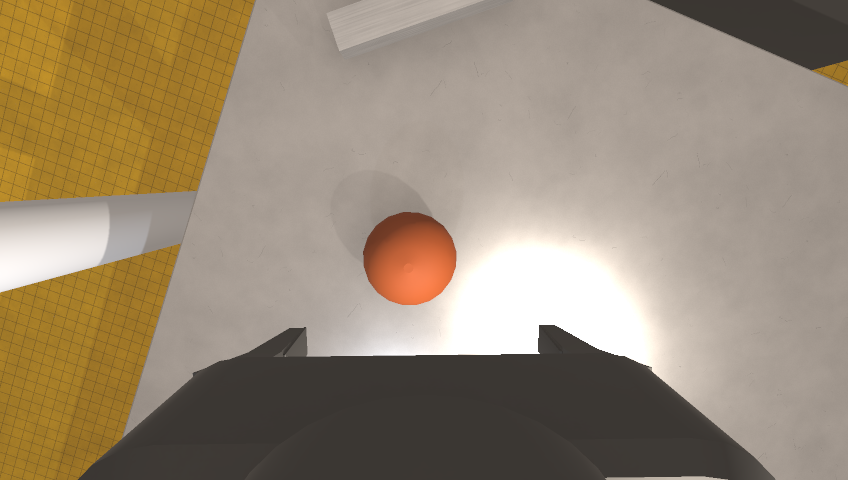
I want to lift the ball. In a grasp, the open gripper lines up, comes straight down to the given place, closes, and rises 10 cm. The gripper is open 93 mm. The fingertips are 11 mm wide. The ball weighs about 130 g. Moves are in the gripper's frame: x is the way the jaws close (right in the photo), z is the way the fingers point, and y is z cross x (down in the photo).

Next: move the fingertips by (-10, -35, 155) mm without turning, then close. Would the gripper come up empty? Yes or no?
Yes

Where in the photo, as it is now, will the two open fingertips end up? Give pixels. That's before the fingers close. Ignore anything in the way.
(347, 217) and (469, 216)
